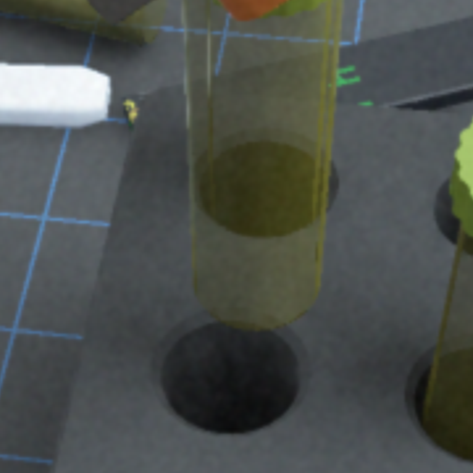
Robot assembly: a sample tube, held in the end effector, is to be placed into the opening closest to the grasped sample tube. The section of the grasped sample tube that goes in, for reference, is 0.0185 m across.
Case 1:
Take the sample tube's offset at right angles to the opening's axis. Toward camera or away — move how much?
1 mm toward the camera.
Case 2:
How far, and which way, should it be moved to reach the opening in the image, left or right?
4 mm left
